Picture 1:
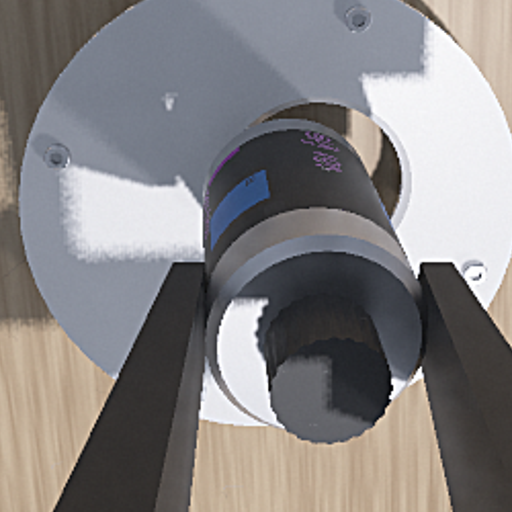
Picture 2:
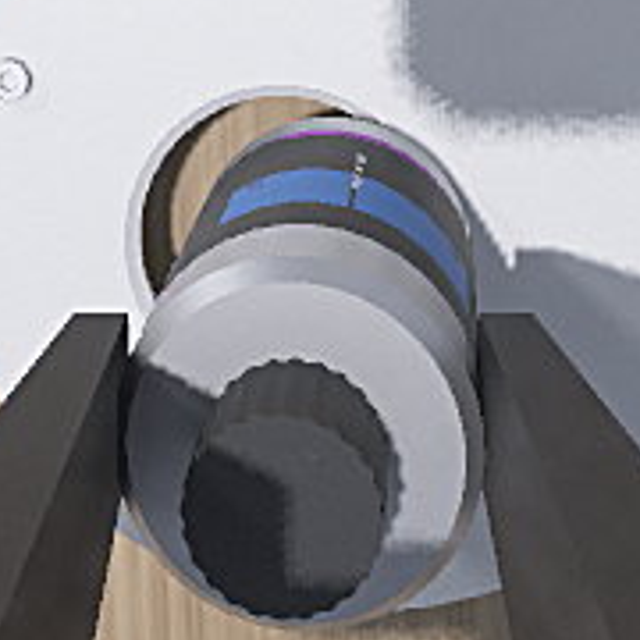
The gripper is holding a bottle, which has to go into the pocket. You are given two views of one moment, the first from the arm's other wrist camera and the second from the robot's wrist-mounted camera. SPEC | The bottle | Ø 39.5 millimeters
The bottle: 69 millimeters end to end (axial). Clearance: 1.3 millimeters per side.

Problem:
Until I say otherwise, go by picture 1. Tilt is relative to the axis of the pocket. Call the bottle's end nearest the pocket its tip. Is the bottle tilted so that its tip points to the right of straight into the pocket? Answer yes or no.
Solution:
no
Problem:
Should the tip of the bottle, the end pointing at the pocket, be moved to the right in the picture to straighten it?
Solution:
Yes
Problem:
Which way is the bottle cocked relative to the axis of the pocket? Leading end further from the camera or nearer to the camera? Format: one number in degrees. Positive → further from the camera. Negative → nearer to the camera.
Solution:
-1
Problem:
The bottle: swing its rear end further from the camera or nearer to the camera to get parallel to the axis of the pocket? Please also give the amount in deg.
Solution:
Nearer, 1 deg
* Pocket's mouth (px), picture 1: (317, 186)
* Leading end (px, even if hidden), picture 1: (285, 193)
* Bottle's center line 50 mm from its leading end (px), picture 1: (314, 319)
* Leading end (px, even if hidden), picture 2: (334, 250)
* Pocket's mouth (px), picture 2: (280, 242)
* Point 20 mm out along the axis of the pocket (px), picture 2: (274, 298)
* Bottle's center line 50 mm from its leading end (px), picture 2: (300, 420)
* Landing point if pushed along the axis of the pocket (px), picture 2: (334, 242)
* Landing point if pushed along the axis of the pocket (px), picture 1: (285, 187)
